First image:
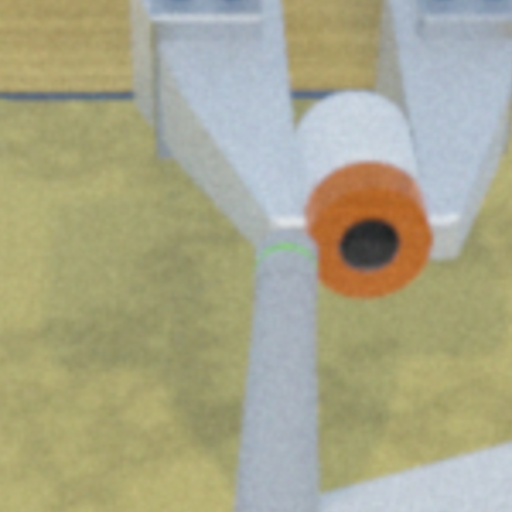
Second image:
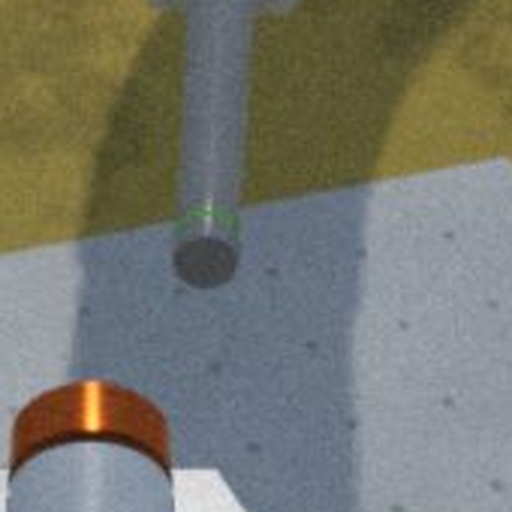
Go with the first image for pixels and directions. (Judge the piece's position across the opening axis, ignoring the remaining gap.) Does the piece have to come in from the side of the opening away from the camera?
No
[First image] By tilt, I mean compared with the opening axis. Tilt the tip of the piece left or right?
Left
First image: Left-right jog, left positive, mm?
-10.6 mm
